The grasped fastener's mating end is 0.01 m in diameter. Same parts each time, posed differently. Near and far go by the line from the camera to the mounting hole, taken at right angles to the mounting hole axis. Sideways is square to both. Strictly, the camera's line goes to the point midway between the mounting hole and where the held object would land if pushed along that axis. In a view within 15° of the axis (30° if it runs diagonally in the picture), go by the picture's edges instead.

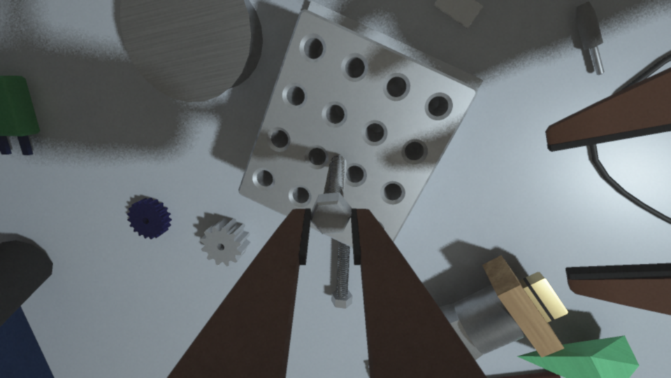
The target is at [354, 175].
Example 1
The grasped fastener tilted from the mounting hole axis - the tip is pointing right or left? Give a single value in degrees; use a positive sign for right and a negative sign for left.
-8

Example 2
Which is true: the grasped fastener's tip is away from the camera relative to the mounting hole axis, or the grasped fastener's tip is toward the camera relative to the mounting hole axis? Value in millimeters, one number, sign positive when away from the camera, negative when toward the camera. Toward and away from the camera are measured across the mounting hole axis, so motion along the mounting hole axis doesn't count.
-3

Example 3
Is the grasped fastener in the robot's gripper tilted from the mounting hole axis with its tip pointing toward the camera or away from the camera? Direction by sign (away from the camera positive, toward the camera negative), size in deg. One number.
-4
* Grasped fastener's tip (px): [338, 162]
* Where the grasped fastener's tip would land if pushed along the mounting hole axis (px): [338, 161]

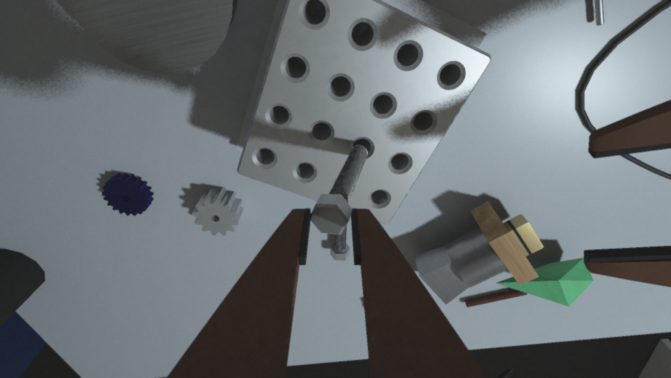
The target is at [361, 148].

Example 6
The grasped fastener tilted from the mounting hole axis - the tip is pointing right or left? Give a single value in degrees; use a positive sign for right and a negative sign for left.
+15

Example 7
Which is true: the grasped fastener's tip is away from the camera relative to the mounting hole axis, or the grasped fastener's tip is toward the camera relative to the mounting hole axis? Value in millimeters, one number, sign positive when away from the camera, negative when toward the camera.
+1
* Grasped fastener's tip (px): [359, 152]
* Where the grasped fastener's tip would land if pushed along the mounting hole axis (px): [359, 150]

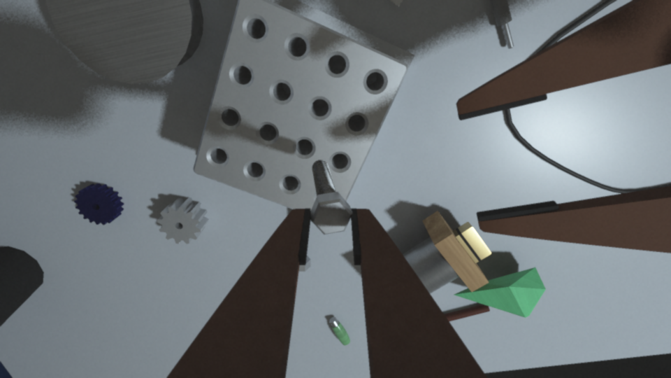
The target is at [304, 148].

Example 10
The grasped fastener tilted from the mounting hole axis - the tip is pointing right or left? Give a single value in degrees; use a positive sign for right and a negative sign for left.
-7

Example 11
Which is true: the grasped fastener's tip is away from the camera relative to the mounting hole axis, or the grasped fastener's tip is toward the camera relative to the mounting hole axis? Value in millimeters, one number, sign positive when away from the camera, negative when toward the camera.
+2

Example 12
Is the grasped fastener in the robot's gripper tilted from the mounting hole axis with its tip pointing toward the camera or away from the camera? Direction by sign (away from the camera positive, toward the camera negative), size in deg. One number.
+2
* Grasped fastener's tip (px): [320, 167]
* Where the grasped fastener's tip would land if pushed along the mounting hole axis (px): [321, 155]

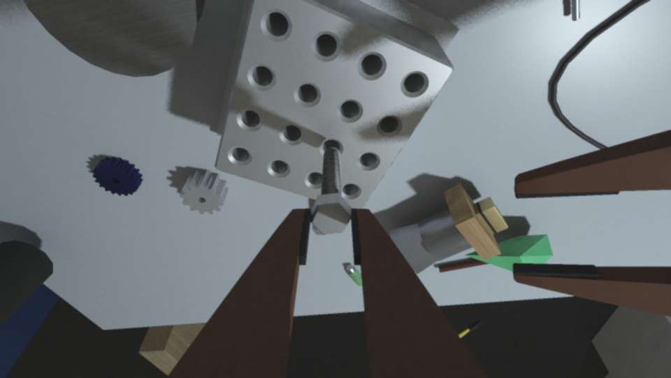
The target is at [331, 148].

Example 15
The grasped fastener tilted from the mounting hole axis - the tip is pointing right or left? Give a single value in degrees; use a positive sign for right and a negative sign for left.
0

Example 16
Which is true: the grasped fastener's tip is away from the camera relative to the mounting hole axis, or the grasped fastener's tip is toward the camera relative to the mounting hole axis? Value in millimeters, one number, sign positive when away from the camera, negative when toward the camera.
-3

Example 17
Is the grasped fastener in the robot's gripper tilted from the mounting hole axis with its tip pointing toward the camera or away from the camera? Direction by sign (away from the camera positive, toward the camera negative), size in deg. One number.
+12
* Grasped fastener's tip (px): [332, 154]
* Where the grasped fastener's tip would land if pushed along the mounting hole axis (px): [332, 145]
